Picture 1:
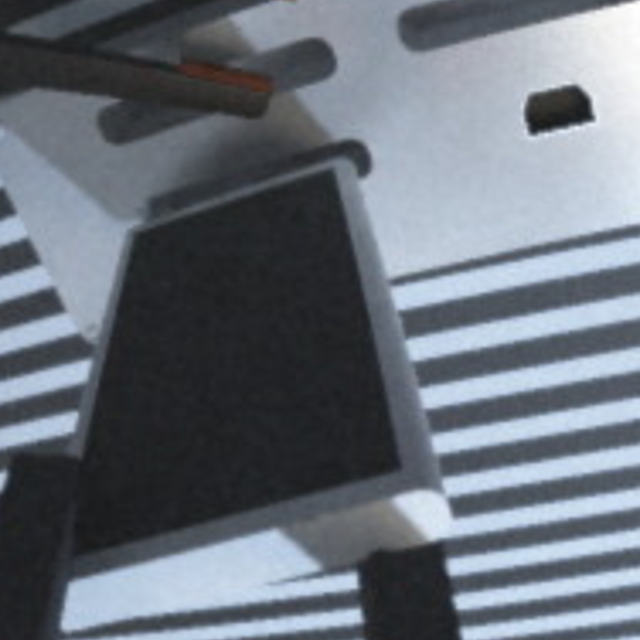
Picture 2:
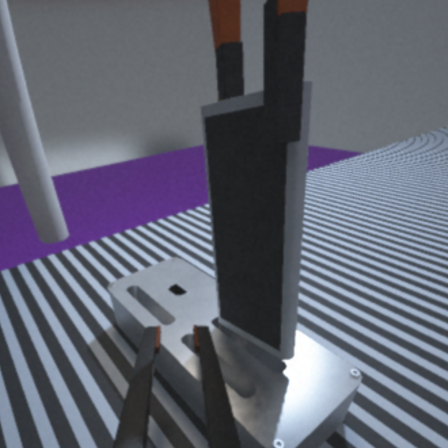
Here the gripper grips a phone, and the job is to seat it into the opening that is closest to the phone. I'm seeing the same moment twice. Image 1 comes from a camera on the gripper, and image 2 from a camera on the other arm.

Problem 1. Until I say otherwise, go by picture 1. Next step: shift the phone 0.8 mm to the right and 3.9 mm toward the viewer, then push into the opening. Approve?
No. Swing the phone's rear end 8° to the left and 4° away from the viewer, pivoting on its tip. Then make that move, and push it straight in.
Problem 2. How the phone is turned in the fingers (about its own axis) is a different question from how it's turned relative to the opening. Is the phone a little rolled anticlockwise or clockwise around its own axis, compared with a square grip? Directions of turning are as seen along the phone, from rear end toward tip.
Anticlockwise
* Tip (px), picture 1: [239, 208]
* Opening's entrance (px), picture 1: [251, 188]
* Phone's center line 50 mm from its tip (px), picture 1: [238, 301]
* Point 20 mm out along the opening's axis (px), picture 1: [238, 219]
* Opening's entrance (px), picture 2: [246, 341]
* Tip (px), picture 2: [252, 336]
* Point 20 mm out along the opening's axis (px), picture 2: [247, 318]
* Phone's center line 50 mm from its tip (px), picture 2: [251, 263]
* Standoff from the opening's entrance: 5.8 mm
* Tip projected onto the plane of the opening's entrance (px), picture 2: [252, 342]
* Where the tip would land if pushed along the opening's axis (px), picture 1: [243, 199]
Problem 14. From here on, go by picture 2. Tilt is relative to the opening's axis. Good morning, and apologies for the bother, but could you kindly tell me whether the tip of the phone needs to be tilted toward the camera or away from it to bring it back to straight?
Away
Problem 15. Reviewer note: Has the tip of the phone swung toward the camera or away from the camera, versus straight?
The tip has swung 8° toward the camera.
